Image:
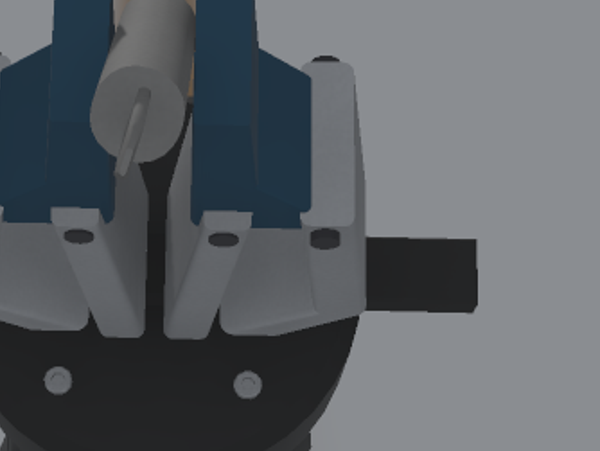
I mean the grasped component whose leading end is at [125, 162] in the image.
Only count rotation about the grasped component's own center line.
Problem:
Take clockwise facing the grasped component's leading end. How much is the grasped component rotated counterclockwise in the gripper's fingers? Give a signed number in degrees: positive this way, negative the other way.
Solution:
-17
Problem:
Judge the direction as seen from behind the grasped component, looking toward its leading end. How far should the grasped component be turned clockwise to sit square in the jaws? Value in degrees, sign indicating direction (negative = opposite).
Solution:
17
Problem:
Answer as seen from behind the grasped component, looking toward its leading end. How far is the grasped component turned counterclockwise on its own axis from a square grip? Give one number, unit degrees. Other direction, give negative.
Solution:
17
